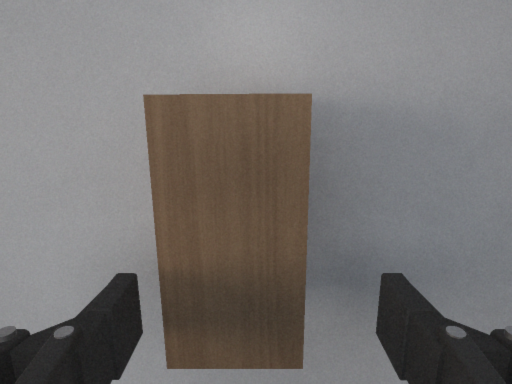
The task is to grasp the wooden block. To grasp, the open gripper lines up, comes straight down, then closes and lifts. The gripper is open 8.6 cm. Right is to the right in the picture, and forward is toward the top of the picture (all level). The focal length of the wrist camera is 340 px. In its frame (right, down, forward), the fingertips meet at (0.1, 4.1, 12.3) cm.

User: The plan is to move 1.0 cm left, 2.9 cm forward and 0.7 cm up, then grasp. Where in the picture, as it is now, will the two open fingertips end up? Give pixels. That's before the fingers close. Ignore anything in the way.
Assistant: (93, 238) and (360, 237)

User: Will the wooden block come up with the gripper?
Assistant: No

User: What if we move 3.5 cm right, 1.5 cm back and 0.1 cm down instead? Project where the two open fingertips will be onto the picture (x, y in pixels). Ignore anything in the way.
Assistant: (237, 336) and (466, 336)

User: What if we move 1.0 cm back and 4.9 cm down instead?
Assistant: (174, 266) and (343, 265)
